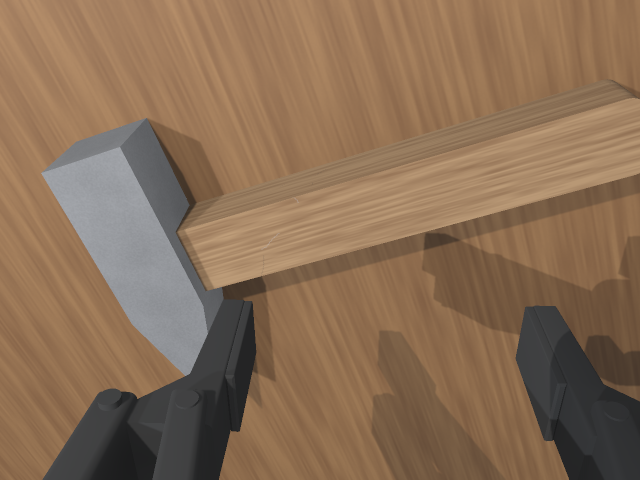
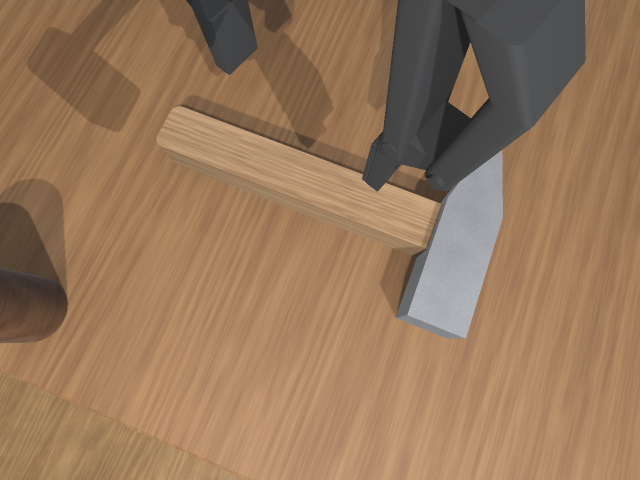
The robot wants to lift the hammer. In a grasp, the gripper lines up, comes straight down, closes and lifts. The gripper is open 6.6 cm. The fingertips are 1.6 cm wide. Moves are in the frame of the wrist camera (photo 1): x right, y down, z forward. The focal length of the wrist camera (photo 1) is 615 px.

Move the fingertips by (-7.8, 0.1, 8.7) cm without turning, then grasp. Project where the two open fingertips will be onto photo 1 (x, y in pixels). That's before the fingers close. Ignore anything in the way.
(79, 297) and (246, 300)

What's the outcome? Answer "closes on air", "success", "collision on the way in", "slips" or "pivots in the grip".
success
